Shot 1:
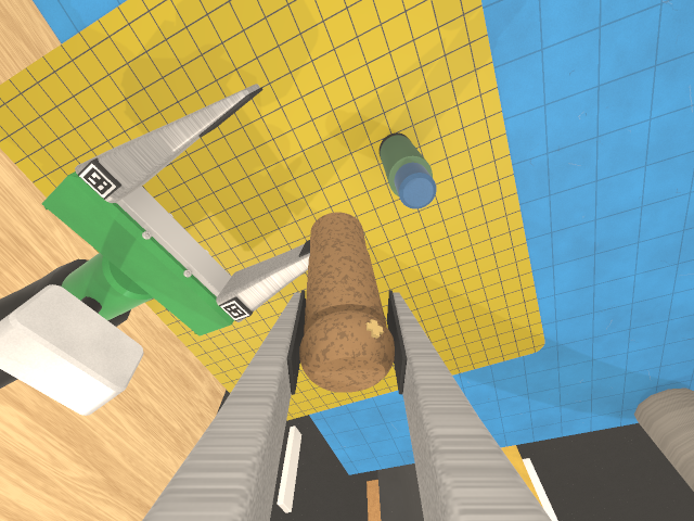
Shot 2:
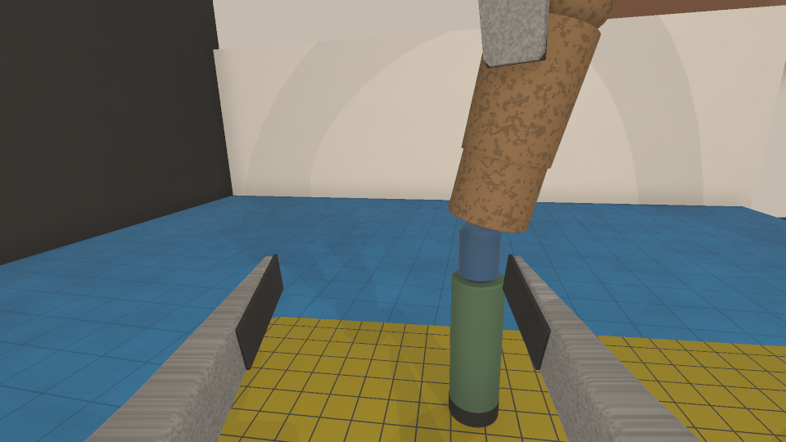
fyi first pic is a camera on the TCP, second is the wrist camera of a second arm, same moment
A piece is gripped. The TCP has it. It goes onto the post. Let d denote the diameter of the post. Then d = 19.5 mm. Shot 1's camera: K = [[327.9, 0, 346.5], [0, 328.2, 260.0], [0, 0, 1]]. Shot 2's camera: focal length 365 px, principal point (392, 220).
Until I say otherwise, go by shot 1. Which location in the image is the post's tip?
(418, 192)

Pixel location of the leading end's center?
(336, 233)

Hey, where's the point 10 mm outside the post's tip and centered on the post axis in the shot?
(421, 199)

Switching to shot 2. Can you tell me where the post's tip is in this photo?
(480, 226)

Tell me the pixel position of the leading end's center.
(486, 218)

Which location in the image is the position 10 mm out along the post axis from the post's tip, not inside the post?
(481, 205)

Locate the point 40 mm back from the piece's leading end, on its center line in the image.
(523, 94)

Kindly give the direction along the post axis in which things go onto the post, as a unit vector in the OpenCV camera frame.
[0.02, 0.97, 0.26]

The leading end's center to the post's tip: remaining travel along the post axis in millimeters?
15 mm

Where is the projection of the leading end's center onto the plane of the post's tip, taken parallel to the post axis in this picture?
(484, 261)

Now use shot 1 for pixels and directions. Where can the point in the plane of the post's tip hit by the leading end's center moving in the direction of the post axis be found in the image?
(338, 221)

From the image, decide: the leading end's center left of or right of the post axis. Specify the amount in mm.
Left, 44 mm

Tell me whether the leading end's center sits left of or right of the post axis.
Left

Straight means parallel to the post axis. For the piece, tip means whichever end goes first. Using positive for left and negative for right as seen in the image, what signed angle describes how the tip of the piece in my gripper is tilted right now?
2°

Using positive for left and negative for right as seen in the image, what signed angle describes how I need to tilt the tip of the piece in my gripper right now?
-2°

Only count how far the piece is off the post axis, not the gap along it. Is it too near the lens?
No

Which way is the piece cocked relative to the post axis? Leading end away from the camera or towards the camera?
Towards

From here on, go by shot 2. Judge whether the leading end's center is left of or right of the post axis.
Right
